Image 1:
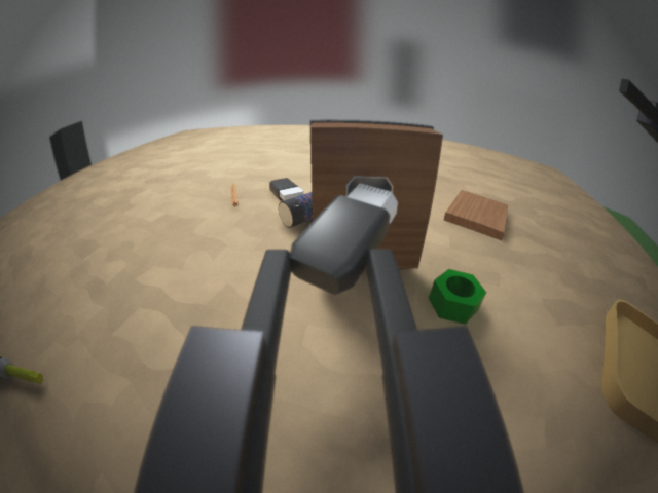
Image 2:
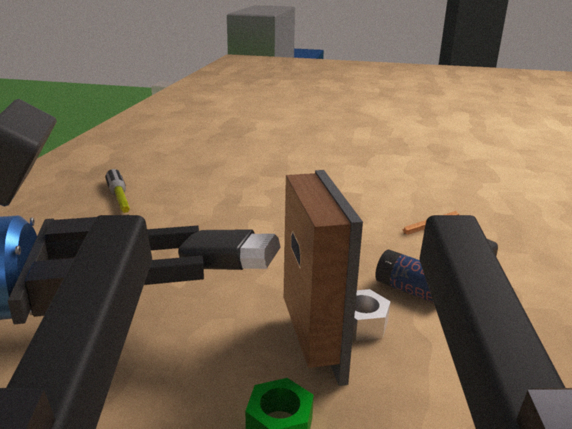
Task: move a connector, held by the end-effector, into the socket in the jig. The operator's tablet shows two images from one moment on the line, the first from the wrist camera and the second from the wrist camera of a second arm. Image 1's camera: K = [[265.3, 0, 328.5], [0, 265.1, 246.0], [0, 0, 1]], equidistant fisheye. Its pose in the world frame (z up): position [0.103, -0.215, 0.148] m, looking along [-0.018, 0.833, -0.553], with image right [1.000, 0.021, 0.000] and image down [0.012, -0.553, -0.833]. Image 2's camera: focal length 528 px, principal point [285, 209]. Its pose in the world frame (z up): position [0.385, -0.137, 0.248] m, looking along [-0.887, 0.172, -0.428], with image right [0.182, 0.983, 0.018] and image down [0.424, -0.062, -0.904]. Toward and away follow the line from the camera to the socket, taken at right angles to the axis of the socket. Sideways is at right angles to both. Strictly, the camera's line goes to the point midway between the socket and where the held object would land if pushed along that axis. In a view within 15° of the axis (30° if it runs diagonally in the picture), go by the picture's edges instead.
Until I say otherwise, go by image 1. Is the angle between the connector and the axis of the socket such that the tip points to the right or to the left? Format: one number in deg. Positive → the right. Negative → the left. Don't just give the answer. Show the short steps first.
Tip at [375, 197]
50 mm back along its center line: [322, 264]
If it were straight, that would be at [397, 255]
The difference has a component of 76.2 px to the left
At about 2.8 px/mm, that's 76.2 / 2.8 = 27.2 mm
Its back end leans asin(27.2 / 50) = 33° that way, so its tip points to the right
So: 33
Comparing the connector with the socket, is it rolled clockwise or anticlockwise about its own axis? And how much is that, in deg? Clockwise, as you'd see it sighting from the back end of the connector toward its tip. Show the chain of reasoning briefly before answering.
Across its tip, its midline runs from [353, 191] to [397, 203]
Matched to the socket, that would run from [353, 191] to [397, 203]
So it's rolled about 0°
So: 0°
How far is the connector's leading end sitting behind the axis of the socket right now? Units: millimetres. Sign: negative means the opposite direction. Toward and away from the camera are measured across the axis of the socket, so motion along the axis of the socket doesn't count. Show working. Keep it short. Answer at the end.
Image 1: tip at [375, 197], socket at [369, 188]
Image 2: tip at [272, 249], socket at [295, 247]
Let g be the gap along the axis, d the offset away from image 1's camera, and s the offset to the right in image 1
s ≈ 0.8 mm
In image 1 it looks 5.1 mm out along the axis: 0.38 g + 0.92 d - 0.01 s = 5.1
In image 2 it looks 13.5 mm out along the axis: 0.98 g + 0.02 d - 0.2 s = 13.5
Solving: g = 13.9 mm, d = -0.2 mm
So: -0.2
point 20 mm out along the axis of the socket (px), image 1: [375, 203]
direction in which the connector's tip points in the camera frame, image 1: [0.51, -0.63, 0.59]
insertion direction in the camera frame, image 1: [0.00, -0.55, 0.83]
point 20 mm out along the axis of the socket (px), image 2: [261, 250]
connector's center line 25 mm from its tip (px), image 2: [233, 249]
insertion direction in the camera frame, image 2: [0.98, -0.07, 0.19]
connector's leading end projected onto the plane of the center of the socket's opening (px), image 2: [295, 247]
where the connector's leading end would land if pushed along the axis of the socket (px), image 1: [371, 187]
